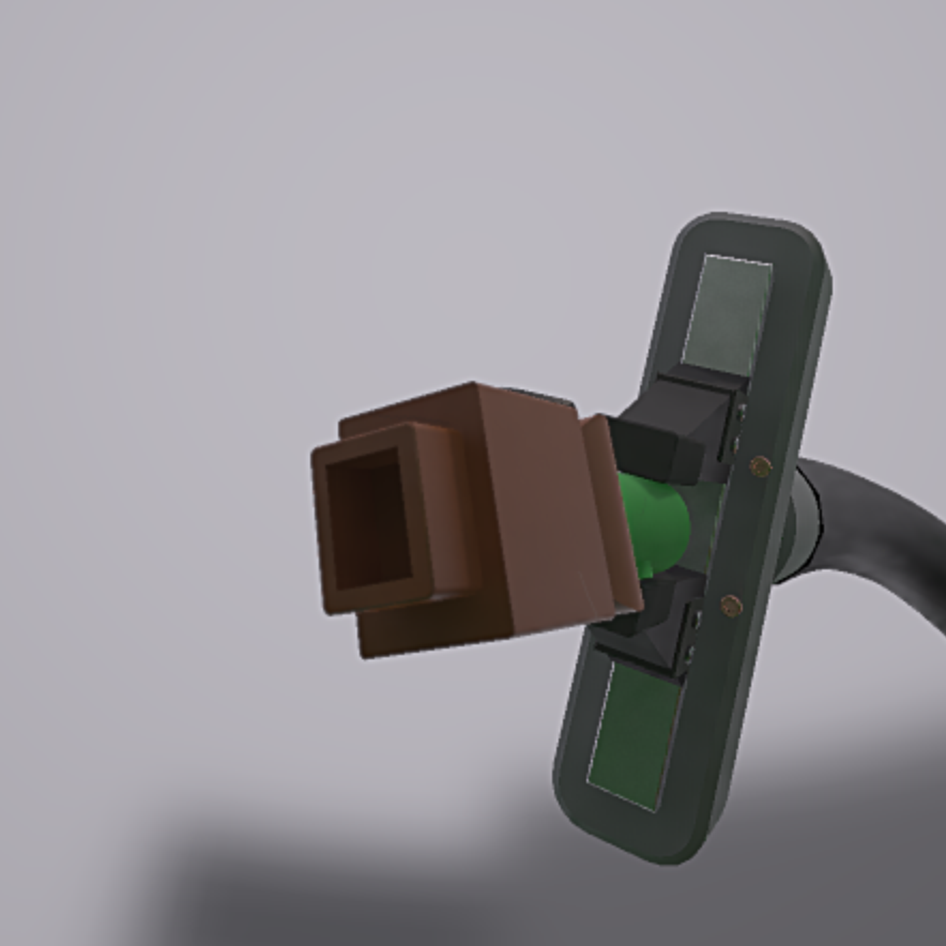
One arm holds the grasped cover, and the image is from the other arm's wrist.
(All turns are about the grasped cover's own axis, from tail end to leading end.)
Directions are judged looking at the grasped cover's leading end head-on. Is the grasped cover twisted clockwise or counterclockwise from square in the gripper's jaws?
Counterclockwise
